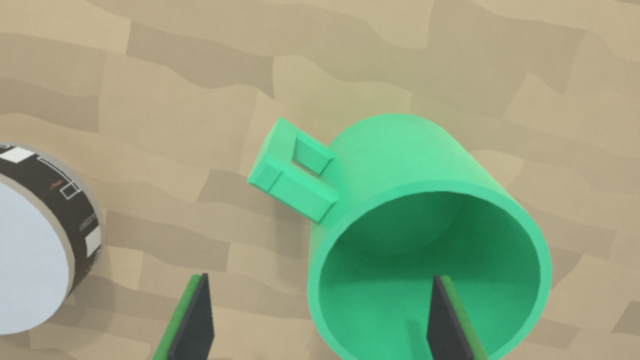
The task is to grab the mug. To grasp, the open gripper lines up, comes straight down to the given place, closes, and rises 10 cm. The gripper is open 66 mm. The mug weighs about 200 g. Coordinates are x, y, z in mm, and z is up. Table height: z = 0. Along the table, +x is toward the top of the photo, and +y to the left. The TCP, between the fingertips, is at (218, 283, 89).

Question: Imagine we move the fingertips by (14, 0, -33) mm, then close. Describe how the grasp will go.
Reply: It's held firmly, and lifts cleanly.

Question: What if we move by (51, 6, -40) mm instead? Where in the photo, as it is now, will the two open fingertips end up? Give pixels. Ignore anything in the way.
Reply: (208, 108) and (399, 109)

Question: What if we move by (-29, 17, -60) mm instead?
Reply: (210, 272) and (354, 273)
